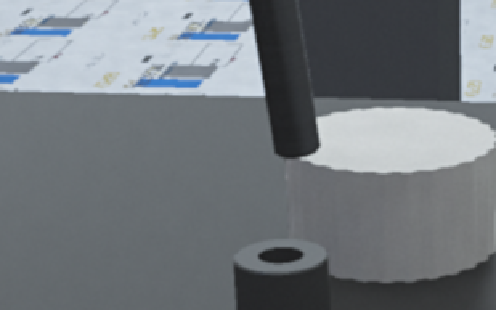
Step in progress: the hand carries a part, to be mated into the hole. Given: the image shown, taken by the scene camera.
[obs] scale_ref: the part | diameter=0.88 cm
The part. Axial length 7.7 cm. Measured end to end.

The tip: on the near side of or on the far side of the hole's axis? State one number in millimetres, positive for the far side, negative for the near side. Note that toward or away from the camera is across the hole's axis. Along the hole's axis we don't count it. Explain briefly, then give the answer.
Tip at [298, 152], hole at [281, 255]
Gap along the axis ≈ 23.6 mm
Pushed straight in, it lands at [303, 267]
Its miss has a component of 13.2 px to the near side
Scale that way ≈ 1.9 px/mm
Offset = 13.2 / 1.9 = 6.9 mm
=> -6.9
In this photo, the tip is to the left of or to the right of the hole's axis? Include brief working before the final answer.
Tip at [298, 152], hole at [281, 255]
Gap along the axis ≈ 23.6 mm
Pushed straight in, it lands at [303, 267]
Its miss has a component of 22.1 px right
Scale that way ≈ 5.19 px/mm
Offset = 22.1 / 5.19 = 4.3 mm
=> Right
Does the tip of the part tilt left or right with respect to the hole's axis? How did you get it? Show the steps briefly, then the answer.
Tip at [298, 152]
20 mm back along its center line: [281, 50]
If it were straight, that would be at [293, 50]
The difference has a component of 12.4 px left
At about 5.49 px/mm, that's 12.4 / 5.49 = 2.3 mm
Its top leans asin(2.3 / 20) = 7° that way, so its tip points right
=> Right
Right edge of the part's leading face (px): [317, 149]
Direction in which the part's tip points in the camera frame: [0.09, 0.92, 0.37]
